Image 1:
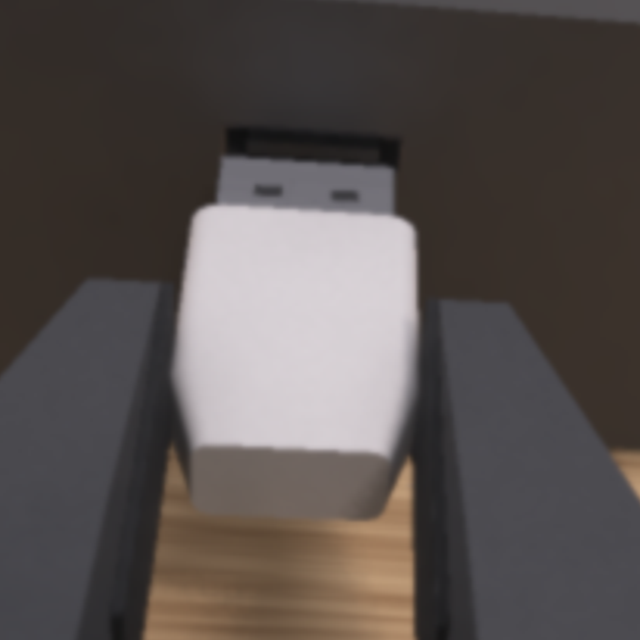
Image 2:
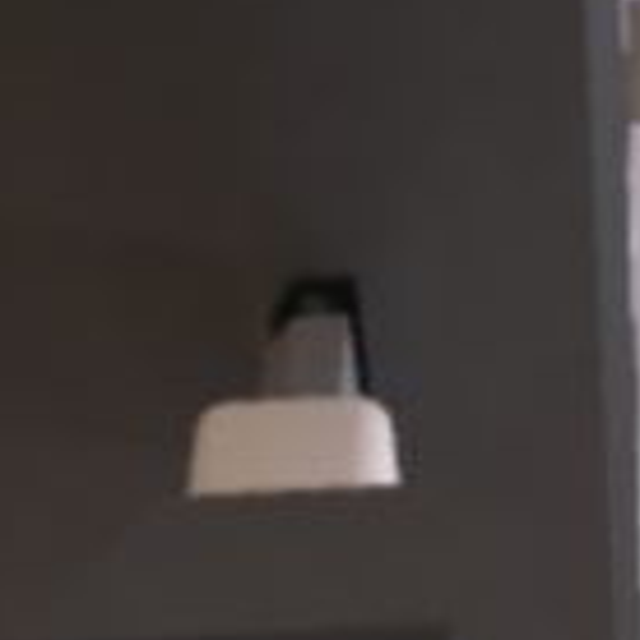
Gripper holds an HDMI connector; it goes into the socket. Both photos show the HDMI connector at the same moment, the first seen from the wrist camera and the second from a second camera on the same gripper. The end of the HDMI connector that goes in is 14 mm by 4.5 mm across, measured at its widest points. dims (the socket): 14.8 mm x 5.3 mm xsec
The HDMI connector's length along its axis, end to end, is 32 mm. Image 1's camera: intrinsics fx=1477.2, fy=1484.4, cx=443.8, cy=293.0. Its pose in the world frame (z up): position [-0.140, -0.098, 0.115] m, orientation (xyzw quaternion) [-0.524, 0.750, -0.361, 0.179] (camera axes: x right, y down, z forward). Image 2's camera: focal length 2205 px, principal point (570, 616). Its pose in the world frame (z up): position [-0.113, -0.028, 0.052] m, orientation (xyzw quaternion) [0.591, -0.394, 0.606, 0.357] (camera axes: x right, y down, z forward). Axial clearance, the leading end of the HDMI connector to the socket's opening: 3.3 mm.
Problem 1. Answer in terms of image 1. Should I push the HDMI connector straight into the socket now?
Yes. It's lined up and straight, so guide it straight in.
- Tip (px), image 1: (307, 182)
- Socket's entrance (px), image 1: (312, 157)
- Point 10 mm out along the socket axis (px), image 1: (308, 235)
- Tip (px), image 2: (320, 417)
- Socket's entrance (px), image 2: (324, 387)
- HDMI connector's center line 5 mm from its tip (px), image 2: (315, 475)
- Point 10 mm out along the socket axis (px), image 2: (315, 500)
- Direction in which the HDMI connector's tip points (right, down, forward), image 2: [-0.03, -0.68, 0.73]
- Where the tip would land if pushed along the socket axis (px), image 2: (323, 382)
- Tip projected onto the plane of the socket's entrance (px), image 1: (308, 157)
